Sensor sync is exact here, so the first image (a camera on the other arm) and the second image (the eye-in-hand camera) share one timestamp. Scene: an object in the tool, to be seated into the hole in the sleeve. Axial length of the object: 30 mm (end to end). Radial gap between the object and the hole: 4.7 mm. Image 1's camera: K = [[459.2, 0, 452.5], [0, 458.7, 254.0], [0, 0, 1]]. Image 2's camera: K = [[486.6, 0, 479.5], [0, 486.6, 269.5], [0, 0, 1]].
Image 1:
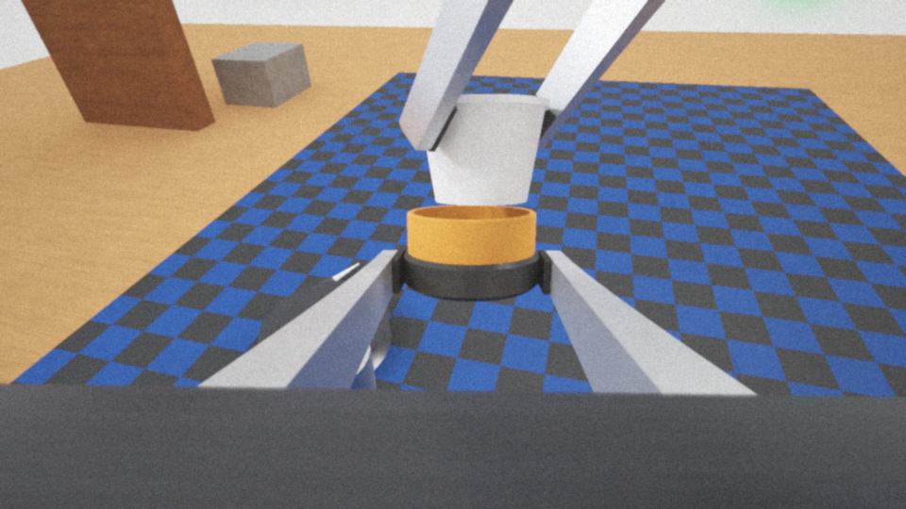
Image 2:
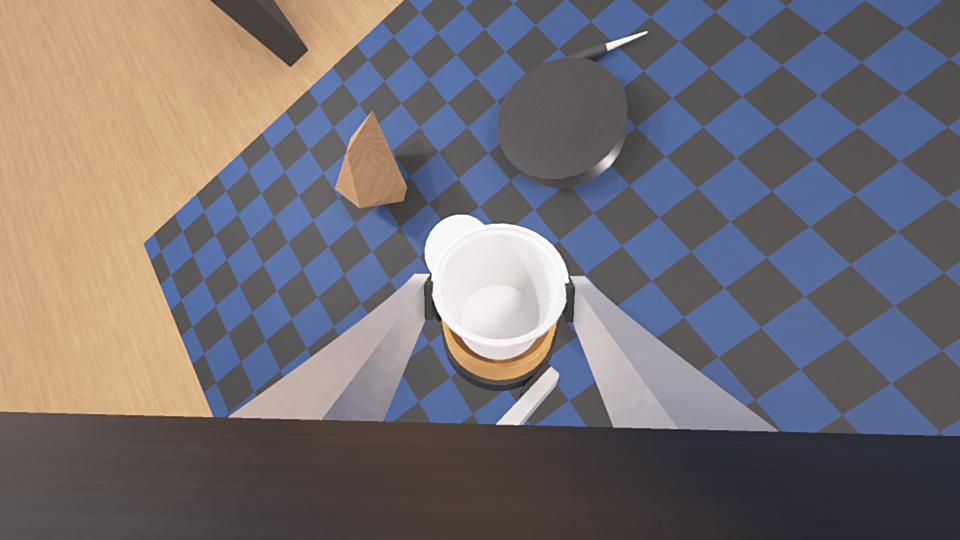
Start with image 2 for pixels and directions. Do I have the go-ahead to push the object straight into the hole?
No. Shift the object 0.45 cm away from the camera. Then slide it straight in.

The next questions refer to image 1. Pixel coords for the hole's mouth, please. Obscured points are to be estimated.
x=471, y=211

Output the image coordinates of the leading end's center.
x=480, y=200

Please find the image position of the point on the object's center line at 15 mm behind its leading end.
x=481, y=152

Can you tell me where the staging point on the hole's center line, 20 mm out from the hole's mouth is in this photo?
x=471, y=149

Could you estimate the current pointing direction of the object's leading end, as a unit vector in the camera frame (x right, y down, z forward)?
[0.00, 0.98, 0.21]

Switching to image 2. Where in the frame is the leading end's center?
x=499, y=320

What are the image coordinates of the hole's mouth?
x=499, y=313

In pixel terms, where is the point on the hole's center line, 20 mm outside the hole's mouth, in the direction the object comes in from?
x=499, y=288

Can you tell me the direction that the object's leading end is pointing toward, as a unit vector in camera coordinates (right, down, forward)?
[0.03, 0.49, 0.87]

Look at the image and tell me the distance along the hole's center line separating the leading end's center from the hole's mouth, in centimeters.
0.39

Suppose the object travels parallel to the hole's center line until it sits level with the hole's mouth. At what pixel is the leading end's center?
x=498, y=324

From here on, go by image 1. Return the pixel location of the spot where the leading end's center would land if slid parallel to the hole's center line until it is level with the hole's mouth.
x=480, y=212

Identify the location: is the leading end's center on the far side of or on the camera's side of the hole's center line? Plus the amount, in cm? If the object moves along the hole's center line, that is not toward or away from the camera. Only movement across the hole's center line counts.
0.33 cm to the camera's side

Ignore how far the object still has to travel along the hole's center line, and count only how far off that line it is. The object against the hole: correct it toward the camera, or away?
away
